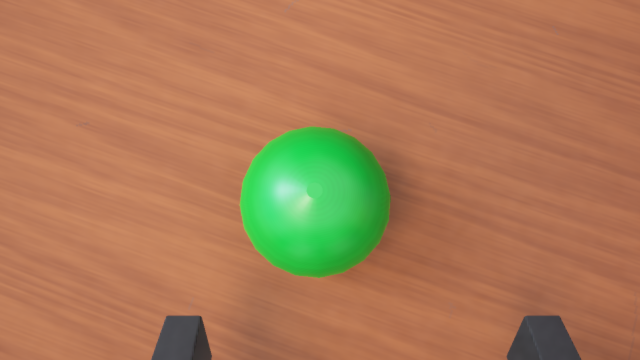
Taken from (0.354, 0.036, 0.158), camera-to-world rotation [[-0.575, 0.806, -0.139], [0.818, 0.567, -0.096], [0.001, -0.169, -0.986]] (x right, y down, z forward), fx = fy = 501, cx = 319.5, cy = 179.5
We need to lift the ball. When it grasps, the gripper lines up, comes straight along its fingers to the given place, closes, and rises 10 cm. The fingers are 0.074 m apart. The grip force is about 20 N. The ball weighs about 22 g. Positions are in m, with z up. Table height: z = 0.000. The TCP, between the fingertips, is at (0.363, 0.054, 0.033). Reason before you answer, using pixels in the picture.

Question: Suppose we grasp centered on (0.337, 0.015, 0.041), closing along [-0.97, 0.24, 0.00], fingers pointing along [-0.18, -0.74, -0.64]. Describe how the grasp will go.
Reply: Open fingertips: (169, 256) and (405, 56)
Their height above the table: 0.041 m
Way in: clear.
The fingers overlap it by 0.010 m from their tips.
They meet a corner or a slope.
That's too steep for friction to hold.
Answer: It slips out of the fingers as they lift.
